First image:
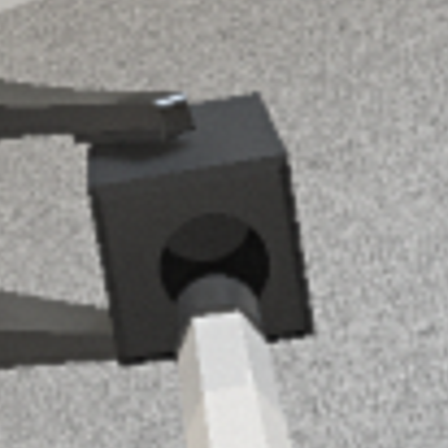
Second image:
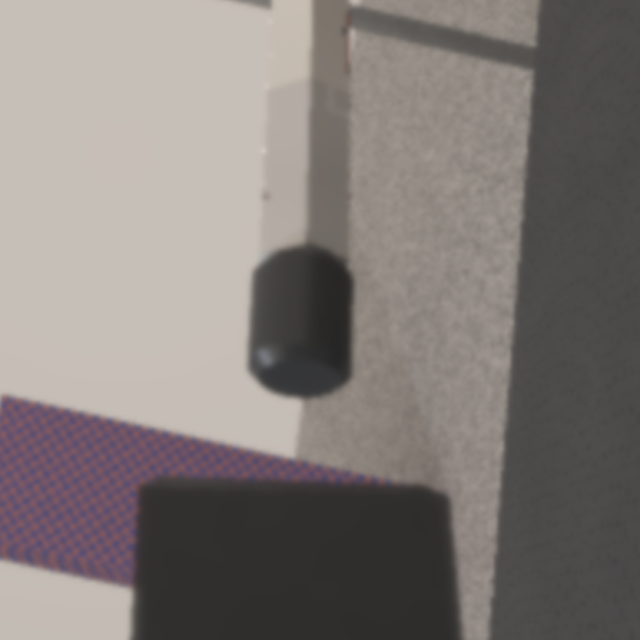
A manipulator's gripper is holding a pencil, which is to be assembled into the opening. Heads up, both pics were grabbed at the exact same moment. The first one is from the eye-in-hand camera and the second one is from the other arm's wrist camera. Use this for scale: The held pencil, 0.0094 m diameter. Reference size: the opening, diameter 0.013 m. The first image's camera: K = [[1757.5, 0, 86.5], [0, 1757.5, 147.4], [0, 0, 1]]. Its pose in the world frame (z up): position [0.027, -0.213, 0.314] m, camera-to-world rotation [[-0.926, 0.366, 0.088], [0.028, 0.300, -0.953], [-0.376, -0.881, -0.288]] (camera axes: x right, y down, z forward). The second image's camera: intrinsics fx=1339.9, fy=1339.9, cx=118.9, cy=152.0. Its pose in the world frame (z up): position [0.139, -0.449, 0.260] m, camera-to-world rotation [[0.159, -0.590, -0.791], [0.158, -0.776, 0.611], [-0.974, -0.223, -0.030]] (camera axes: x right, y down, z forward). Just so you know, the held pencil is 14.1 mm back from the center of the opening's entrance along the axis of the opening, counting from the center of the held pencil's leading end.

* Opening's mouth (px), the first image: [214, 267]
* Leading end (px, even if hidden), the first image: [216, 313]
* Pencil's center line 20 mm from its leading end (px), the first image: [228, 384]
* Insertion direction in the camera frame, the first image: [0.01, -0.21, 0.98]
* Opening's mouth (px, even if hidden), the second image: [289, 539]
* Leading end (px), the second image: [299, 379]
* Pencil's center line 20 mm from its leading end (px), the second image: [304, 192]
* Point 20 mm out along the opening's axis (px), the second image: [285, 325]
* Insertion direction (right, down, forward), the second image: [-0.06, 0.79, -0.60]
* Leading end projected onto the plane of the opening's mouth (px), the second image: [303, 536]
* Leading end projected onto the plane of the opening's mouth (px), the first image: [208, 277]

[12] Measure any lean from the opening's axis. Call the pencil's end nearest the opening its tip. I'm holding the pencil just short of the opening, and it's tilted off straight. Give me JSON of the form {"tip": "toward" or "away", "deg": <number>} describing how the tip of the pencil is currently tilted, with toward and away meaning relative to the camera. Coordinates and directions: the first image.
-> {"tip": "toward", "deg": 3}

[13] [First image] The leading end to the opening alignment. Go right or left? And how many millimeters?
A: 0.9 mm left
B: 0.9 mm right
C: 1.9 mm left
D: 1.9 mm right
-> B

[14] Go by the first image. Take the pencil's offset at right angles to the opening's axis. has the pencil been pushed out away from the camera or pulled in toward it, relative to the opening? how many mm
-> pushed out away from the camera, 1.0 mm

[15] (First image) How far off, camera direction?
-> 1.0 mm too far from the camera.

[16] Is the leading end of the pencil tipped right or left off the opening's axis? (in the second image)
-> Left

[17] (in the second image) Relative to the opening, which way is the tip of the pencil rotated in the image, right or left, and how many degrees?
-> Left, 3 degrees
